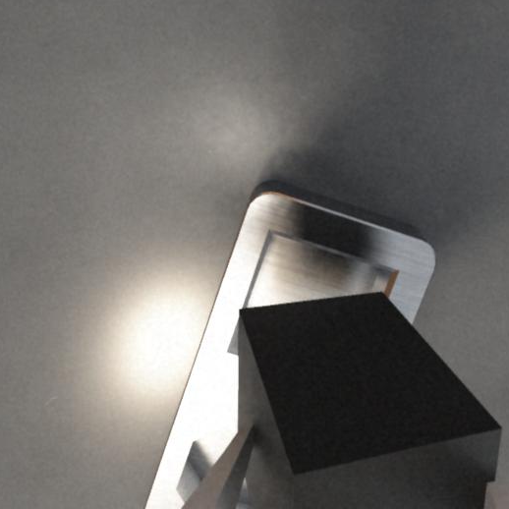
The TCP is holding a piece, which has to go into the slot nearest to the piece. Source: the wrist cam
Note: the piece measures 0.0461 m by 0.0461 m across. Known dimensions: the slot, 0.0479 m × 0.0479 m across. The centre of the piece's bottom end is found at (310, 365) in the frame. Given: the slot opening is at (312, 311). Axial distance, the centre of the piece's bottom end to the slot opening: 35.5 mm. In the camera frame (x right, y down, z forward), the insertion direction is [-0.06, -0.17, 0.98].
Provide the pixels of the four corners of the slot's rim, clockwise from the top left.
(272, 235), (392, 273), (349, 383), (232, 349)
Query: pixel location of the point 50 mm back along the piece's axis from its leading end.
(371, 491)
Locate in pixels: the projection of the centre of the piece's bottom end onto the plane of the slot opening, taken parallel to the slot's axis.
(308, 314)
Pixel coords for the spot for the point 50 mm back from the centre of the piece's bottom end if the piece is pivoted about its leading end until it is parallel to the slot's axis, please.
(315, 487)
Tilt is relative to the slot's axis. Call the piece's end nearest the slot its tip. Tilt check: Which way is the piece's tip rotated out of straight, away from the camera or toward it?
The tip is rotated 5° toward the camera.
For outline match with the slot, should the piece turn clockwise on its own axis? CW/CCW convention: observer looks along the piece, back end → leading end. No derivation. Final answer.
yes
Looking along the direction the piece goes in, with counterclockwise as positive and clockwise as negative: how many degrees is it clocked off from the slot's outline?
18°
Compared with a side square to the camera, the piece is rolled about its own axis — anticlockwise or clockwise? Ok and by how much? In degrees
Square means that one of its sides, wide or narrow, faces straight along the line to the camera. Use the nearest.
clockwise, 24 degrees
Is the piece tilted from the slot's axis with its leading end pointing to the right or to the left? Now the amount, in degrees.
left, 15 degrees
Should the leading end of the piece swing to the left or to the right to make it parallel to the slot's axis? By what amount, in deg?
right, 15 degrees
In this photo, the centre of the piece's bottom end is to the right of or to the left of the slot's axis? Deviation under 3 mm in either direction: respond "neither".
neither
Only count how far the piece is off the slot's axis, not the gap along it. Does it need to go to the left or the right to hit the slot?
right
